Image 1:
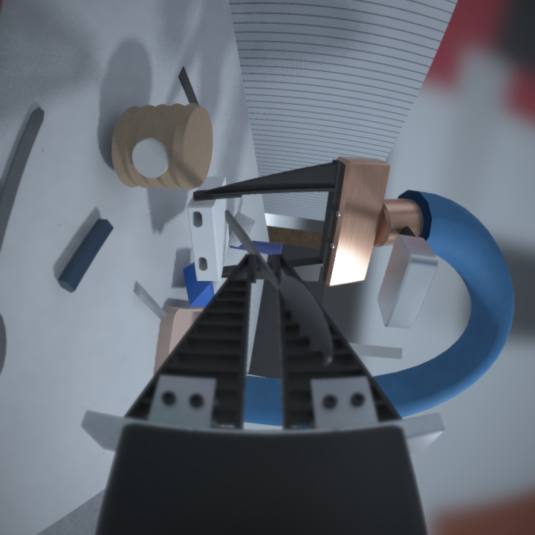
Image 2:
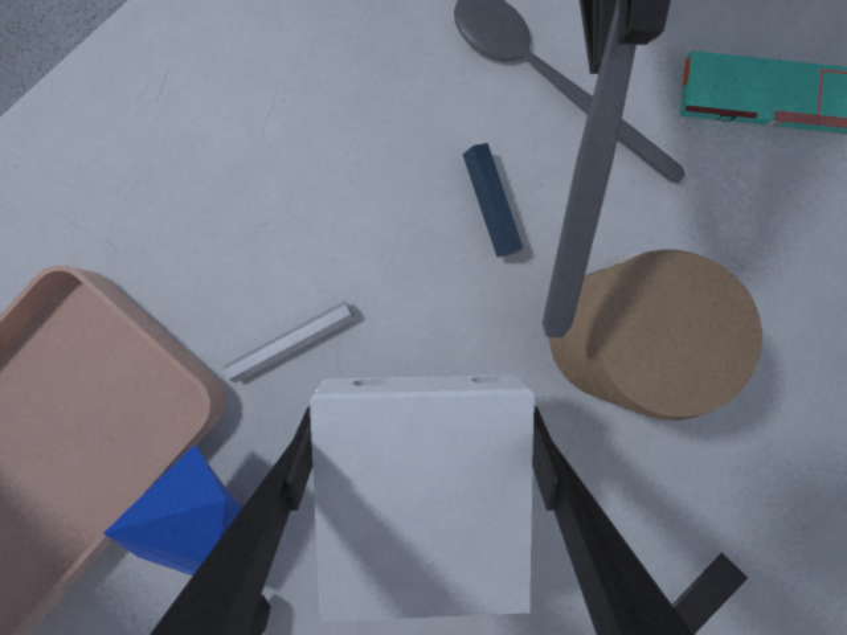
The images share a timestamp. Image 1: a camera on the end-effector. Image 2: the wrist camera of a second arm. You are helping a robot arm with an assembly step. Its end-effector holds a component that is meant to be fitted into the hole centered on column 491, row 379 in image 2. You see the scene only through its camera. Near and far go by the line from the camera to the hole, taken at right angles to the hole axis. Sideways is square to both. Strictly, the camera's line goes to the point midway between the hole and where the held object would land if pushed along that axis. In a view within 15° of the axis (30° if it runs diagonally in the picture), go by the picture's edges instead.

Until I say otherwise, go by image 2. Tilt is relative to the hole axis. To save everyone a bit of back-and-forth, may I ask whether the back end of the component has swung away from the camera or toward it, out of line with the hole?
Toward

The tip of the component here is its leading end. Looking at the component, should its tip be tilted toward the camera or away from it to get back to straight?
toward

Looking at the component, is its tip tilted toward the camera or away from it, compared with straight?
away

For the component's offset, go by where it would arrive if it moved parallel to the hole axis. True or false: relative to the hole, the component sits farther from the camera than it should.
False

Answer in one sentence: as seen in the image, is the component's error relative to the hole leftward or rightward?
Its error is rightward.

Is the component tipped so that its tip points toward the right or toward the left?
Its tip points toward the left.

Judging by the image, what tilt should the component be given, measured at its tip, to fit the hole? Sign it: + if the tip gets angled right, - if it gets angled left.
8°
